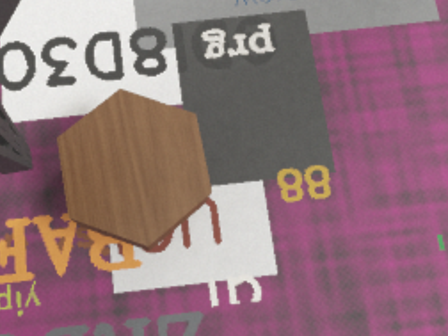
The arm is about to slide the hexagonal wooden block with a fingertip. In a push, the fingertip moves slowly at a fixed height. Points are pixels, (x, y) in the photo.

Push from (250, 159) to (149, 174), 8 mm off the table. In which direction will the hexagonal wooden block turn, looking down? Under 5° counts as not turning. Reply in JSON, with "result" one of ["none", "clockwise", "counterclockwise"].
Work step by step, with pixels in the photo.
In the photo, it goes mostly left.
The center of mass is at (135, 172).
The push's line passes through the center of mass.
Pushing left, through the center of mass, slides it with almost no turn.
Answer: {"result": "none"}
